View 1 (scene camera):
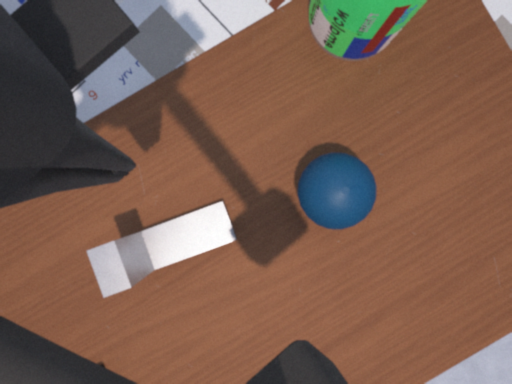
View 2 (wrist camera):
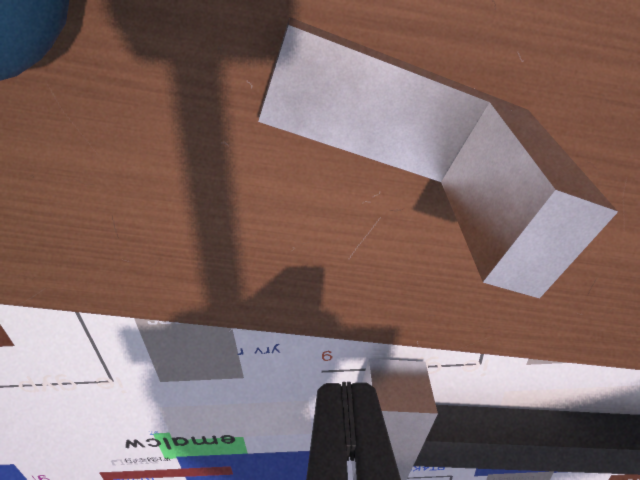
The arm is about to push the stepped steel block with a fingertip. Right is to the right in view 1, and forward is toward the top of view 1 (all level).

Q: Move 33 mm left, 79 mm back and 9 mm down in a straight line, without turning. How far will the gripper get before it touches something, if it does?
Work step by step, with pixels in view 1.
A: Path of the gripper's tip: (124, 170) to (76, 297)
Height above the table: 79 mm to 70 mm
Nothing is in the way.
Answer: All the way
